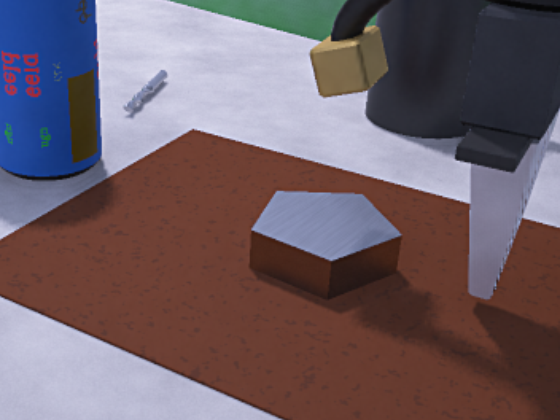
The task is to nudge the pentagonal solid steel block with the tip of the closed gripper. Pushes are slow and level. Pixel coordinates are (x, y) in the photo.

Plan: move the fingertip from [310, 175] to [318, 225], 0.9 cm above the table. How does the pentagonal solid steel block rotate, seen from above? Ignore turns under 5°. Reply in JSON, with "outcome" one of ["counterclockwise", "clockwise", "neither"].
{"outcome": "neither"}
